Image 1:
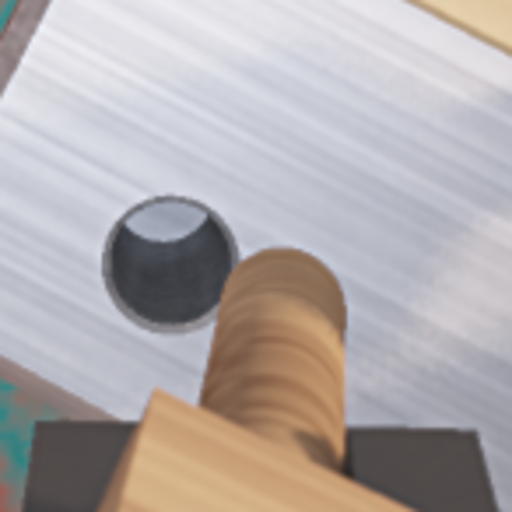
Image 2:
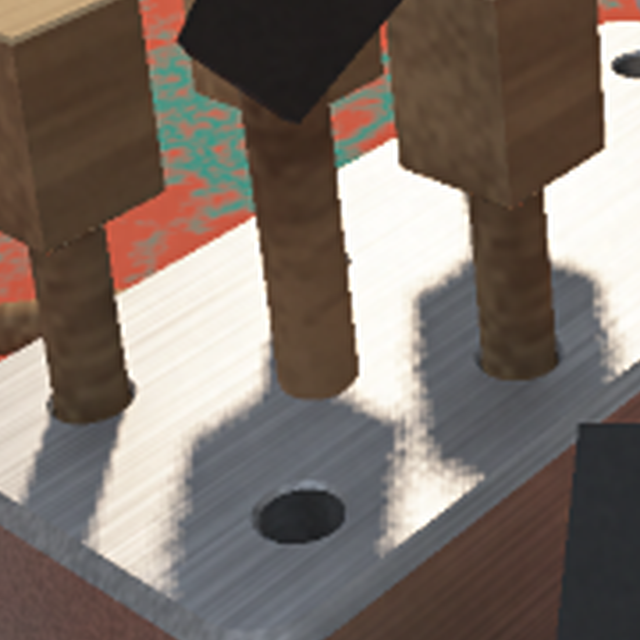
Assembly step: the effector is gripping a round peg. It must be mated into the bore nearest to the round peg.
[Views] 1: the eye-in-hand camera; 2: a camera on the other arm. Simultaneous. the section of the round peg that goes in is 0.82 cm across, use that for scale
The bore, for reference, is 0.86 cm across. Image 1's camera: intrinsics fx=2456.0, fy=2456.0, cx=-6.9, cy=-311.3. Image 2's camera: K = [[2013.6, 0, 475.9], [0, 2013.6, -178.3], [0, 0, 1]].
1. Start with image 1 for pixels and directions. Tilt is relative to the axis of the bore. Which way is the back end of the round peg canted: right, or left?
It's canted left.

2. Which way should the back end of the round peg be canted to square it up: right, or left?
It should be canted right.

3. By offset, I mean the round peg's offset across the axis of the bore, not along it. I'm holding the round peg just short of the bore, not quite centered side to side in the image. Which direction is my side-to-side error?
Rightward.

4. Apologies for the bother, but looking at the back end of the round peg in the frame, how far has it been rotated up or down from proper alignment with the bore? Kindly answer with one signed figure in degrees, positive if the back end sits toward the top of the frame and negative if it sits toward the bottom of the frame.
-2°

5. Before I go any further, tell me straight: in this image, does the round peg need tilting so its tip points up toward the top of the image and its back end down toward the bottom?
No

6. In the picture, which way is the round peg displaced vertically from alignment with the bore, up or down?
Down

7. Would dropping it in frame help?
No
